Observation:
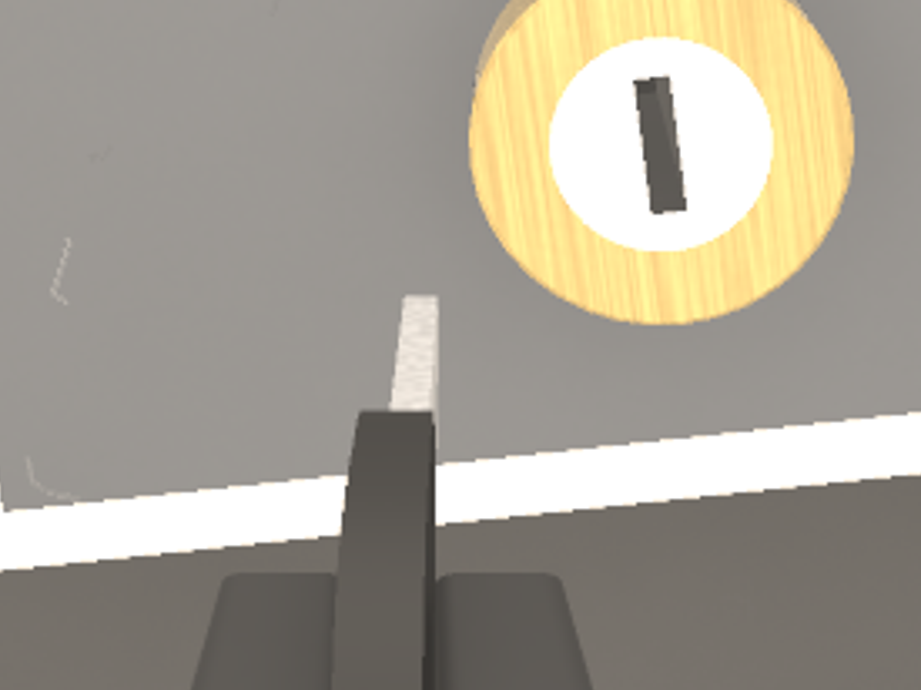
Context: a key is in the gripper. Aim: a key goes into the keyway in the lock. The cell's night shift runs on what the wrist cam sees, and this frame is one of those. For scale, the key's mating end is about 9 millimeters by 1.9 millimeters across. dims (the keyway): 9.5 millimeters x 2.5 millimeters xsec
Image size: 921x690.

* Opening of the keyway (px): [660, 145]
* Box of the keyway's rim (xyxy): [633, 75, 687, 215]
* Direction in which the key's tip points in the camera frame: [0.04, -0.10, 0.99]
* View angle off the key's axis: 19°
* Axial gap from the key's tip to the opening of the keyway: 17.4 mm
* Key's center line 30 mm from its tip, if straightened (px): [383, 617]
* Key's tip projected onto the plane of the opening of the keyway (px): [436, 256]
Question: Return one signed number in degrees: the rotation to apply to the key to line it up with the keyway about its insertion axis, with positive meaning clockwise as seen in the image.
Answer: -8
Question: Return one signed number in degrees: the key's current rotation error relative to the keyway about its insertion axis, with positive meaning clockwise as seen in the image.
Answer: 8
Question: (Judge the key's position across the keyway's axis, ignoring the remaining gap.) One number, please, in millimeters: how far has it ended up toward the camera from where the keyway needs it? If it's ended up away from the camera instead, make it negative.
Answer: -7.6 mm
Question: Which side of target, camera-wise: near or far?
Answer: Far.
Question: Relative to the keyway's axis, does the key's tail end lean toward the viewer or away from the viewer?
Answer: Toward
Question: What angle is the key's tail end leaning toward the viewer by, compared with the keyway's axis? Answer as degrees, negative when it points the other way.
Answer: 4
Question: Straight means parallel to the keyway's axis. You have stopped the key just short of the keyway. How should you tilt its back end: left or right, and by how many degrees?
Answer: Left, 2°
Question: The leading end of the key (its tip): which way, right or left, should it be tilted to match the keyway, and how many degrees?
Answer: Right, 2°
